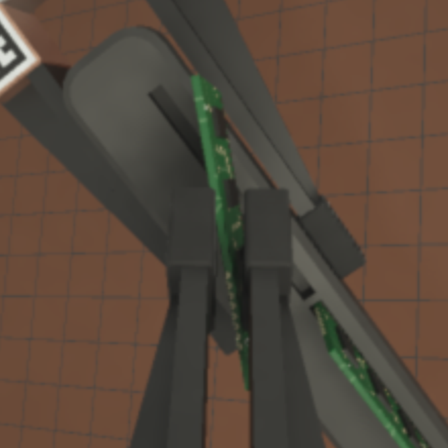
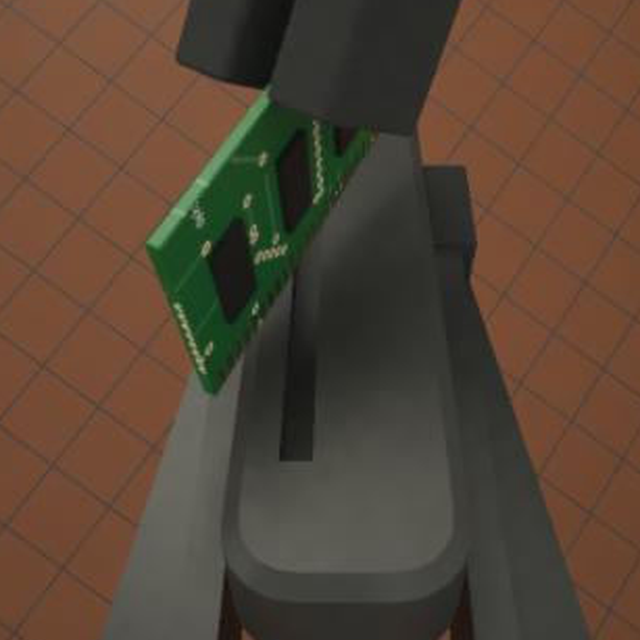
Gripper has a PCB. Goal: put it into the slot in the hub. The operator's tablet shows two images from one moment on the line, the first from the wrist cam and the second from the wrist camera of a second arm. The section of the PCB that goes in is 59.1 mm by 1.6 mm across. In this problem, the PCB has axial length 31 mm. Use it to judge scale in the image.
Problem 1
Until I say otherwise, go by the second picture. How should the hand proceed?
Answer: Tilt the PCB's rear end 14° further from the camera, pivoting on its leading end. Roll it 26° anticlockwise, as seen from its rear end. Shift the PCB 2.3 mm to the left and 4.1 mm nearer to the camera. Then guide it straight in.

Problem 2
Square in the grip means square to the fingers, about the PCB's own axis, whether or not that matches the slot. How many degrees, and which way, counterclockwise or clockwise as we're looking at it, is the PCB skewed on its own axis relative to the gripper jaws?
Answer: 10 degrees counterclockwise

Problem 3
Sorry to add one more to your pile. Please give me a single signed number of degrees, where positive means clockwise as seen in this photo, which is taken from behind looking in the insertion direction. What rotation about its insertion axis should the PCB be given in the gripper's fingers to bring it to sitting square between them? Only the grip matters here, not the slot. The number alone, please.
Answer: 10

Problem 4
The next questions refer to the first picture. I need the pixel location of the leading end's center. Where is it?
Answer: [239, 224]

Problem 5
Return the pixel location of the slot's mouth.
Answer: [235, 197]

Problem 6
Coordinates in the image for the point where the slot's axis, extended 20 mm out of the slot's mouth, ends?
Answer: [237, 220]

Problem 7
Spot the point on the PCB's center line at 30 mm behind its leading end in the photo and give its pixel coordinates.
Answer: [223, 236]

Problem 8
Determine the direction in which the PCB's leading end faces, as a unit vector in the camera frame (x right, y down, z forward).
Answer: [0.12, -0.12, 0.98]

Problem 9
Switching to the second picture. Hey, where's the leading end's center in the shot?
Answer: [320, 219]

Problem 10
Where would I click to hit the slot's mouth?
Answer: [306, 274]

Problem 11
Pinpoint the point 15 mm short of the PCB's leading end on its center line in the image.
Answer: [314, 146]

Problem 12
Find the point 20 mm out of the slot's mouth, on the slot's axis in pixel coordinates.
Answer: [301, 157]

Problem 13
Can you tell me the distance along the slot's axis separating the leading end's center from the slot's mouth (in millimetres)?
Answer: 6.7 mm

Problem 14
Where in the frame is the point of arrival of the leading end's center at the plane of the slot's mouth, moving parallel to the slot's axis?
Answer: [321, 254]

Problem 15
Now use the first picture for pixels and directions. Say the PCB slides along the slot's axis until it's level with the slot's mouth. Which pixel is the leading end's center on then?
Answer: [239, 217]

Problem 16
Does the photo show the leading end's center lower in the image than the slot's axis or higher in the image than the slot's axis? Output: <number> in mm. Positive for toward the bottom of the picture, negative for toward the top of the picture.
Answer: 4.6

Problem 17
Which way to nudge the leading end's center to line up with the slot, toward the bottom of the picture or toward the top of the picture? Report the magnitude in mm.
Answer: up, 4.6 mm
